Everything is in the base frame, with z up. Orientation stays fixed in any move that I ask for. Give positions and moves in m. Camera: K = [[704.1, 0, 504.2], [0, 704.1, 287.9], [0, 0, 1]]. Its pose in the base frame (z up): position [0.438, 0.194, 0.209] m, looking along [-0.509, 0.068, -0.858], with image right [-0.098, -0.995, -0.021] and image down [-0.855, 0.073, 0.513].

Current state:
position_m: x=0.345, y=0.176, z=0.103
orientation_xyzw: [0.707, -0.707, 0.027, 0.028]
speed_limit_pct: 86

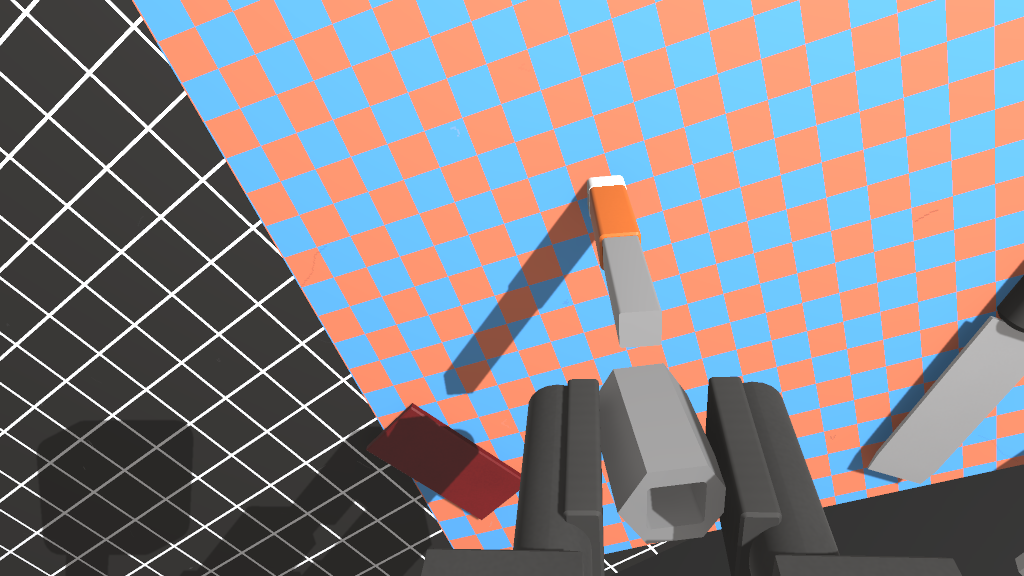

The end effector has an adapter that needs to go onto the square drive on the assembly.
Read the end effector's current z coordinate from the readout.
0.103
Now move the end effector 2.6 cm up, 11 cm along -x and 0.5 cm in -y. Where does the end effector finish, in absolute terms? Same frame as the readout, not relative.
x=0.235, y=0.171, z=0.129
